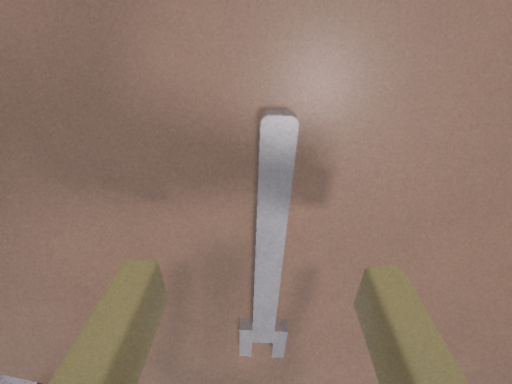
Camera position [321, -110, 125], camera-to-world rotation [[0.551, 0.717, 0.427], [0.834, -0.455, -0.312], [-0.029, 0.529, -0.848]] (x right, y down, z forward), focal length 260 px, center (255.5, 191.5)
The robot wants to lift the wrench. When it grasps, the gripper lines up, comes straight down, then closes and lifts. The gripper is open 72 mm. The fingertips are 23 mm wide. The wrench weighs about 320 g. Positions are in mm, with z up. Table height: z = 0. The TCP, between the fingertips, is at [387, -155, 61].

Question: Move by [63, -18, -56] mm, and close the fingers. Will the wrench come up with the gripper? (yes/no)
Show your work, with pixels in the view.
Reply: Open fingertips: [237, 275] and [343, 278]
Their height above the table: 4 mm
Way in: clear.
The fingers overlap it by 6 mm from their tips.
Width at the pads: 16 mm
Once gripped, the pads press on it head-on.
Weight: about 320 g
Center of mass: [267, 279], 3 mm horizontally from the middle of where it's gripped
The pads can hold that.
Answer: yes
